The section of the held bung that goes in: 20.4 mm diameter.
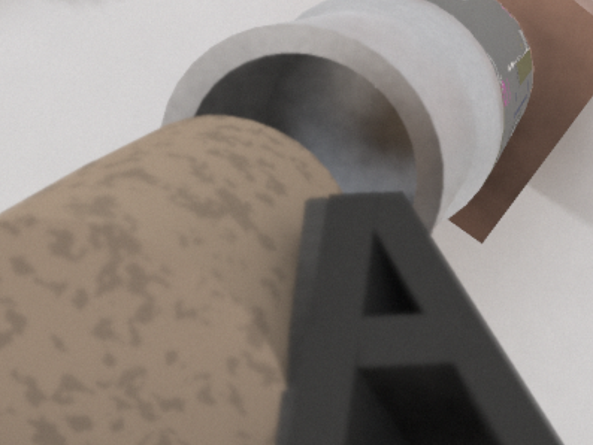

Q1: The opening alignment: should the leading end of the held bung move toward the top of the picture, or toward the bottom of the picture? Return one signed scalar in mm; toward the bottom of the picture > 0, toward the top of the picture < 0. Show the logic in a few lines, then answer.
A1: Leading end at (235, 233), opening at (302, 169)
Gap along the axis ≈ 19.2 mm
Pushed straight in, it lands at (304, 183)
Its miss has a component of 13.6 px toward the bottom of the picture
Scale that way ≈ 10.63 px/mm
Offset = 13.6 / 10.63 = 1.3 mm
=> -1.3
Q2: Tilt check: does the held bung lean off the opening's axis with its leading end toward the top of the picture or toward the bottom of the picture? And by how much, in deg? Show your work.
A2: Leading end at (235, 233)
20 mm back along its center line: (122, 365)
If it were straight, that would be at (117, 318)
The difference has a component of 48.3 px toward the bottom of the picture
At about 16.35 px/mm, that's 48.3 / 16.35 = 3.0 mm
Its rear end leans asin(3.0 / 20) = 9° that way, so its leading end points toward the top of the picture
=> up, 9°
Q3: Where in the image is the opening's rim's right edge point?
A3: (416, 169)
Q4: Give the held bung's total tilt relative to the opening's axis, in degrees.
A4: 9°
